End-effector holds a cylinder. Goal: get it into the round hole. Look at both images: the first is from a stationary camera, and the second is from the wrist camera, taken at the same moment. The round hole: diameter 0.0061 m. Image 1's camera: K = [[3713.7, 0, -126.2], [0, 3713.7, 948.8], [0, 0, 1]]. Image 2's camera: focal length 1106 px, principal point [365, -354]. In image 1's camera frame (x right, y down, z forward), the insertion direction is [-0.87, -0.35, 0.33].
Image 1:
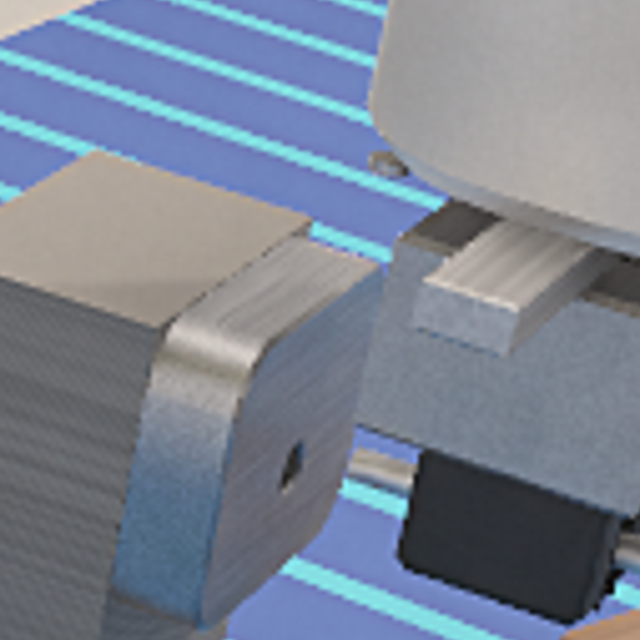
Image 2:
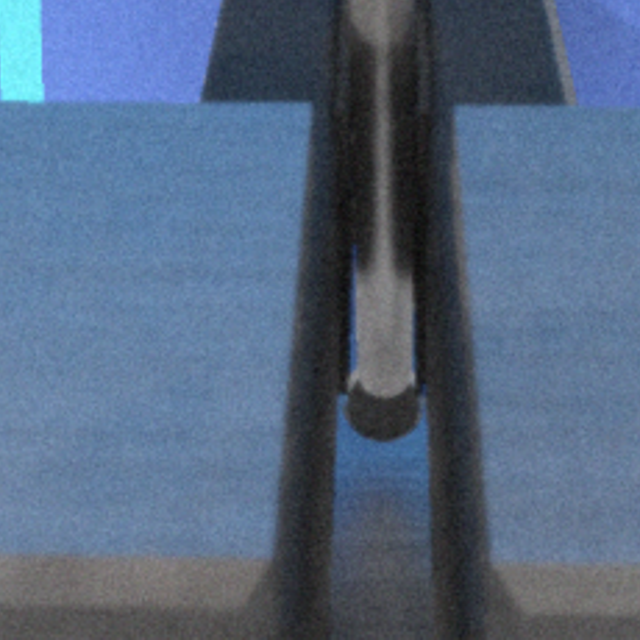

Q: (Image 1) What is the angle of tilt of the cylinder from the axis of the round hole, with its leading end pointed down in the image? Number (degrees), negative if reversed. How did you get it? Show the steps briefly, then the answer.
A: Leading end at [354, 463]
30 mm back along its center line: [587, 539]
If it were straight, that would be at [586, 541]
The difference has a component of 3.0 px up in the image
At about 8.53 px/mm, that's 3.0 / 8.53 = 0.4 mm
Its back end leans asin(0.4 / 30) = 1° that way, so its leading end points down in the image
Final answer: 1

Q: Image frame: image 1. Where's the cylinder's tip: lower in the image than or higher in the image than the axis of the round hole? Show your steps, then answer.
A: Leading end at [354, 463], round hole at [292, 467]
Gap along the axis ≈ 7.7 mm
Pushed straight in, it lands at [297, 444]
Its miss has a component of 23.6 px up in the image
Scale that way ≈ 8.27 px/mm
Offset = 23.6 / 8.27 = 2.9 mm
Final answer: higher

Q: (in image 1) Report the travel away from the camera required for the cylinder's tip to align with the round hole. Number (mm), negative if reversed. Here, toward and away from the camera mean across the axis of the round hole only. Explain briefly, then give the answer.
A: Image 1: leading end at [354, 463], round hole at [292, 467]
Image 2: leading end at [384, 370], round hole at [383, 399]
Let g be the gap along the axis, d the offset away from image 1's camera, and s the offset downward in image 1
s ≈ -2.9 mm
In image 1 it looks 7.0 mm out along the axis: 0.96 g + 0.28 d = 7.0
In image 2 it looks 0.1 mm across the axis (right is positive): -0.91 d + 0.42 s = 0.1
Solving: g = 7.7 mm, d = -1.4 mm
Final answer: 1.4
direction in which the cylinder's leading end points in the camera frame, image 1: [-0.88, -0.34, 0.34]
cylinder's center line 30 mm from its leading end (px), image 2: [382, 61]
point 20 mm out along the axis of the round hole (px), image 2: [383, 216]
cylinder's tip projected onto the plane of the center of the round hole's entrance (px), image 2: [384, 438]

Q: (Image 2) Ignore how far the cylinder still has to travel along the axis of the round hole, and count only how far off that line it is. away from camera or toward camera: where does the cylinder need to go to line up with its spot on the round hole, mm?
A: away from camera, 3.2 mm

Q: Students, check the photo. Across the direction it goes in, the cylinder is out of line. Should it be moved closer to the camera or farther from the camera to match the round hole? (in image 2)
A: Farther

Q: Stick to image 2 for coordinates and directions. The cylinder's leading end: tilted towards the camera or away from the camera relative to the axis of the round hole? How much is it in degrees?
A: away, 1 deg
